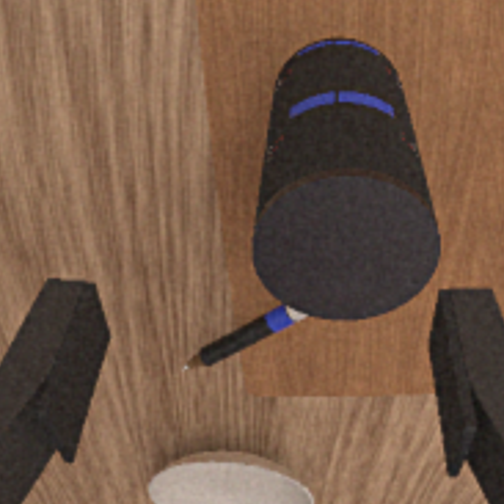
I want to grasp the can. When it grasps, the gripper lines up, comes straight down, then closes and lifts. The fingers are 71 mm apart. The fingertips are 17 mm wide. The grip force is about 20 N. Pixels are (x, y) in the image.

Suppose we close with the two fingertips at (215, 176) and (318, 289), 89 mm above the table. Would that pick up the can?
No
